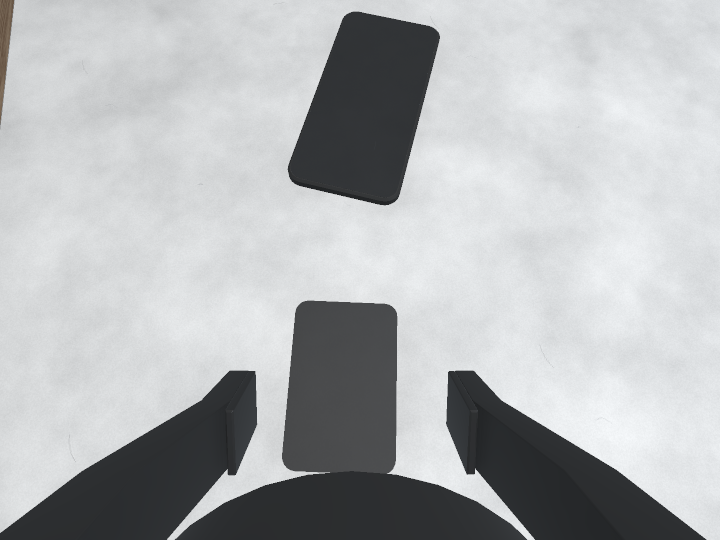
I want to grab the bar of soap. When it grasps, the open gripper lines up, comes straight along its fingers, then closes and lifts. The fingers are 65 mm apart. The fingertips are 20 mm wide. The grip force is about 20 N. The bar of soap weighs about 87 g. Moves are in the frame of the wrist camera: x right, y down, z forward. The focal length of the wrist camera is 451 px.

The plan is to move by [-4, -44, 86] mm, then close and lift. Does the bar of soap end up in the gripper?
No.

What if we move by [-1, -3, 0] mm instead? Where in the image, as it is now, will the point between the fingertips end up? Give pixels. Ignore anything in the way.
[349, 390]

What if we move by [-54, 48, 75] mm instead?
[247, 449]

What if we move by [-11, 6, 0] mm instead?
[319, 414]

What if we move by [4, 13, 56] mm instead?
[362, 390]

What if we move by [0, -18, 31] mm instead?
[353, 333]

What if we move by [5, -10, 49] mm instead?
[364, 344]

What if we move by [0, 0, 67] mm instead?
[354, 359]
